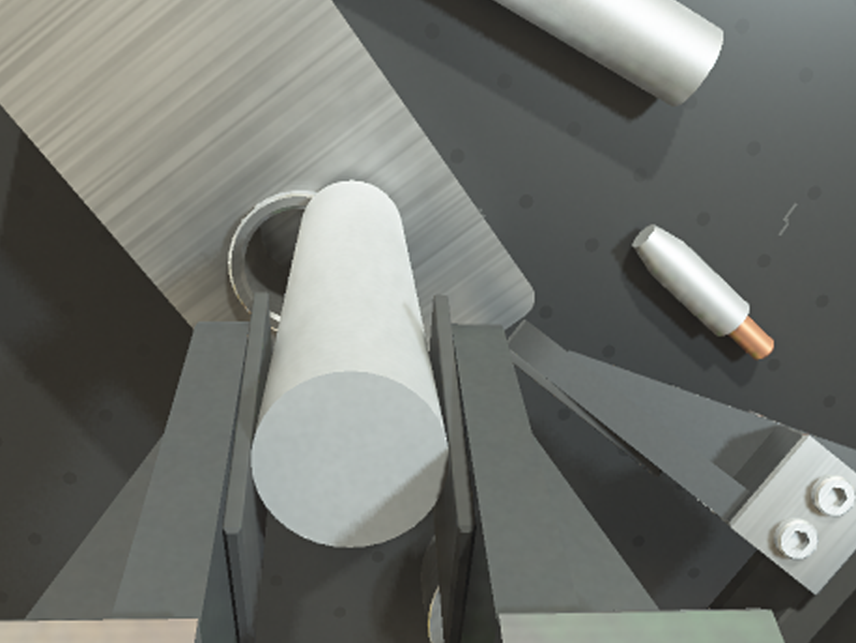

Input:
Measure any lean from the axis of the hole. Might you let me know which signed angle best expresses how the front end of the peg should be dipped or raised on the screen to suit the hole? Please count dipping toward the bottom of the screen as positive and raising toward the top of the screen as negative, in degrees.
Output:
+3°

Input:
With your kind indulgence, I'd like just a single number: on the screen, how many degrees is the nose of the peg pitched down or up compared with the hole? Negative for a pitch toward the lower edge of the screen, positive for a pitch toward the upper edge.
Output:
+3°

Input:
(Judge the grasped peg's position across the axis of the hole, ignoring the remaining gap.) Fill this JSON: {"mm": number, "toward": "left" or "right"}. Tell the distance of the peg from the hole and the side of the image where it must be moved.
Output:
{"mm": 7.9, "toward": "left"}

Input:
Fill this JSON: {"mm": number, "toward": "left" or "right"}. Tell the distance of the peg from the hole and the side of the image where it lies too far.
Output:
{"mm": 7.9, "toward": "right"}

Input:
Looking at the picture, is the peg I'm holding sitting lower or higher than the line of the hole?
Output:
higher

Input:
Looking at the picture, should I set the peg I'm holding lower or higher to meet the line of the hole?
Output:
lower

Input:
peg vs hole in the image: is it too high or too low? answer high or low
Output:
high
